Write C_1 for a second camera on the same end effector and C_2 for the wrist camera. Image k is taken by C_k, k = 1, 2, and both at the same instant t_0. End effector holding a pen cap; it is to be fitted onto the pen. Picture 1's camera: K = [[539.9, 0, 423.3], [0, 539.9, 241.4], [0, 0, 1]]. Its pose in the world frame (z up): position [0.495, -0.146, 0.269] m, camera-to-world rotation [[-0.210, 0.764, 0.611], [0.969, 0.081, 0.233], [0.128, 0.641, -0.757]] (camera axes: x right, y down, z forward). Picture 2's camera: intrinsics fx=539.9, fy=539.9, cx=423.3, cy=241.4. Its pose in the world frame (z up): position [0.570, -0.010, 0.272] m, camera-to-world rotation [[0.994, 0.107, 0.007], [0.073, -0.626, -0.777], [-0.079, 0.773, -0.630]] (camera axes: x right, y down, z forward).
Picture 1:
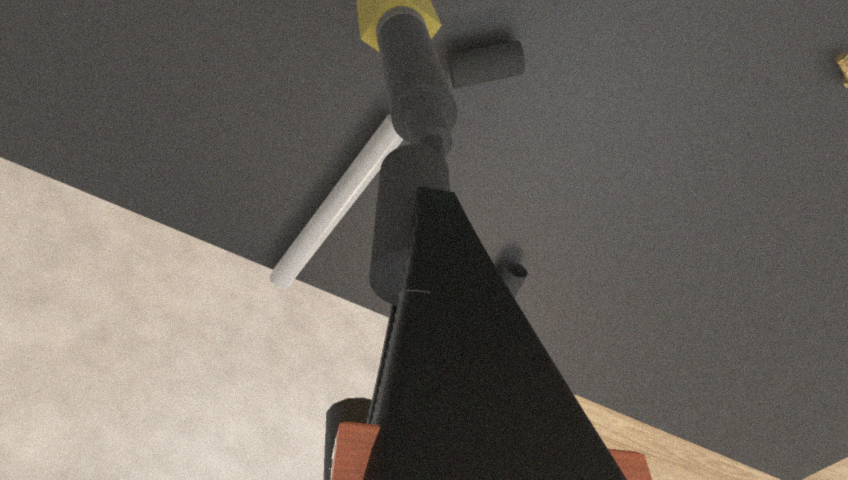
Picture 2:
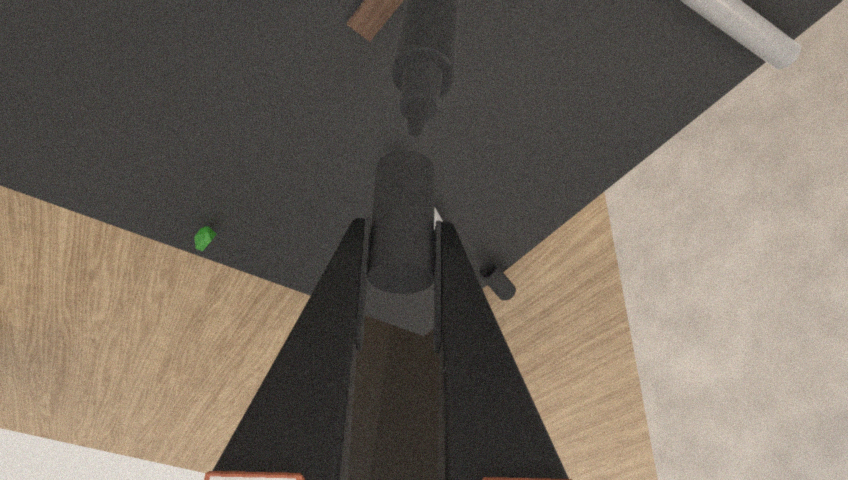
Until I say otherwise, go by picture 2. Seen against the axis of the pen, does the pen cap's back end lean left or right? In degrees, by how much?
Right, 5 deg
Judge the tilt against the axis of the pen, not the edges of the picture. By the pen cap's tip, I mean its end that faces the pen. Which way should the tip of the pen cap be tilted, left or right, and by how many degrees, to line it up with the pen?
Right, 5 degrees
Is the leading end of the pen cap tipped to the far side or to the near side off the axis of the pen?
Near side
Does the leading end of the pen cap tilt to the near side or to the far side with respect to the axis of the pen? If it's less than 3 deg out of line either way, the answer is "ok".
Near side
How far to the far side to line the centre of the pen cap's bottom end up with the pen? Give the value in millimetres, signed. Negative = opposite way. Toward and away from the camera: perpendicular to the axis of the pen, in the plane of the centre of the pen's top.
-7.8
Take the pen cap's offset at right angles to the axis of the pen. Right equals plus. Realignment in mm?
1.2 mm
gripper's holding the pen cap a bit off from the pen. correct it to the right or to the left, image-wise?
to the right
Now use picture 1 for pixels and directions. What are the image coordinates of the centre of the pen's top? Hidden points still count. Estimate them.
[438, 165]
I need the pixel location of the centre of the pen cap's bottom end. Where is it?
[414, 173]
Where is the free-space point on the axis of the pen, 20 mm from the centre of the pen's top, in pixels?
[451, 211]
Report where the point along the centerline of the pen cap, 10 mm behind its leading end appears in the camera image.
[413, 198]
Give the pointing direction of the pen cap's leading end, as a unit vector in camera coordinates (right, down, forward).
[0.00, -0.68, 0.73]
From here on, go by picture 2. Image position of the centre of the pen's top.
[414, 131]
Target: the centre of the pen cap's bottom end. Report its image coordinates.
[405, 169]
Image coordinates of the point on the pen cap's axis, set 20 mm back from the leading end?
[402, 226]
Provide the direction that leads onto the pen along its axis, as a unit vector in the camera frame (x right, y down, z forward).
[0.08, -0.77, 0.63]
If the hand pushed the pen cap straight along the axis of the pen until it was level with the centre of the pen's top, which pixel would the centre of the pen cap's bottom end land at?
[407, 151]
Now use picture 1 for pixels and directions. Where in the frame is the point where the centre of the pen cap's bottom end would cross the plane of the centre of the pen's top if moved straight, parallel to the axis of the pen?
[411, 156]
